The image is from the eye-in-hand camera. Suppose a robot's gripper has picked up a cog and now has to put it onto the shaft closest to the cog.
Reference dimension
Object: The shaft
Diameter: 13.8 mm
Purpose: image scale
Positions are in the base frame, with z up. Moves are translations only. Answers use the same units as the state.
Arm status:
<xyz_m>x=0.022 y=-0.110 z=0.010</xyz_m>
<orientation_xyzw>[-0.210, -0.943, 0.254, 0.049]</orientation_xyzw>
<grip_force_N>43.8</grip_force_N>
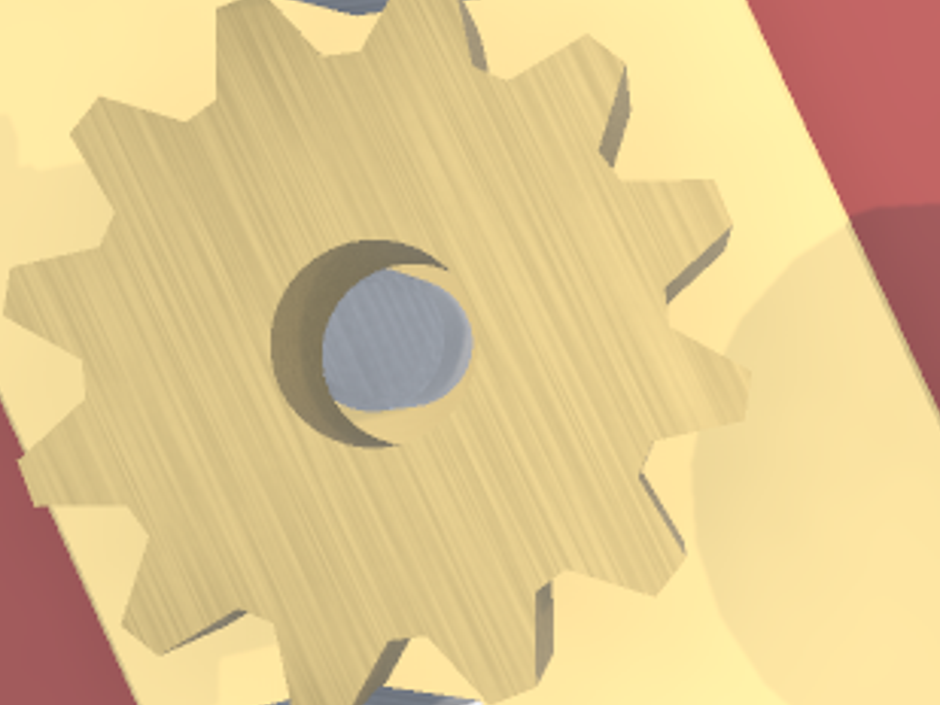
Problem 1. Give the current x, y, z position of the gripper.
x=0.022 y=-0.110 z=0.010

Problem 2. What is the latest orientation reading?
[-0.210, -0.943, 0.254, 0.049]
